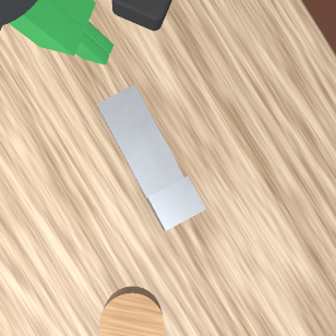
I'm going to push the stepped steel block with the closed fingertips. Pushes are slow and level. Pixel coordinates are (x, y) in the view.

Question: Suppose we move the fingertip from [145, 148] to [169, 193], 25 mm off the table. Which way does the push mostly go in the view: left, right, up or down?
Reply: down

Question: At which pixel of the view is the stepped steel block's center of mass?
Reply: [158, 173]

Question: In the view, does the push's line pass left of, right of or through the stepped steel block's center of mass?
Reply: Through it

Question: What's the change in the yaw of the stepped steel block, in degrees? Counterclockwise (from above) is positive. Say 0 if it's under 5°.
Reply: 0
